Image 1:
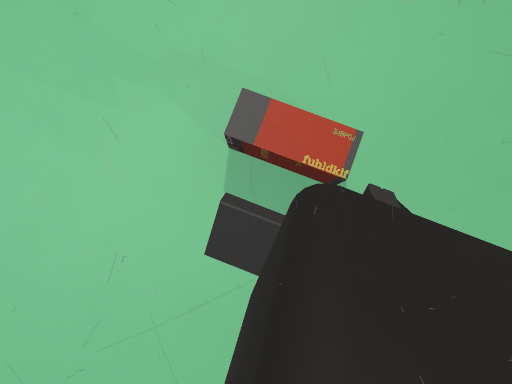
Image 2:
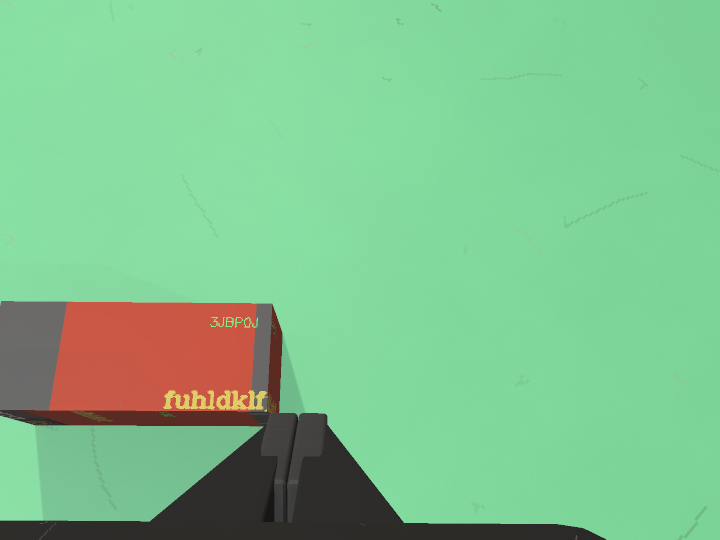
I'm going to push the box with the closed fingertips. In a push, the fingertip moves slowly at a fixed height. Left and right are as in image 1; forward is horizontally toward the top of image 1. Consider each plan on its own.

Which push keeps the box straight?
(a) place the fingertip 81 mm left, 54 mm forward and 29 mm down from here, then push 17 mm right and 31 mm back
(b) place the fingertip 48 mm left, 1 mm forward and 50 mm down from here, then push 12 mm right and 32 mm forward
(b)

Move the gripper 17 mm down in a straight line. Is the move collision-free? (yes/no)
yes

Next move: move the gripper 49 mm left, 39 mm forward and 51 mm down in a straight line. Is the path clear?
No

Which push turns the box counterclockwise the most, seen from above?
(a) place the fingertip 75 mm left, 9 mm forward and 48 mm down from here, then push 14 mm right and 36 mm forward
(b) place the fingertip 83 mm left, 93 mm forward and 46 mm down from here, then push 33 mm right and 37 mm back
(b)

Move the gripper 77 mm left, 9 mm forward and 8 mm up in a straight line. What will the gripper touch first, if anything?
Nothing

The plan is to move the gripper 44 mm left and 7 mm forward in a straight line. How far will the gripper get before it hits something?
All the way
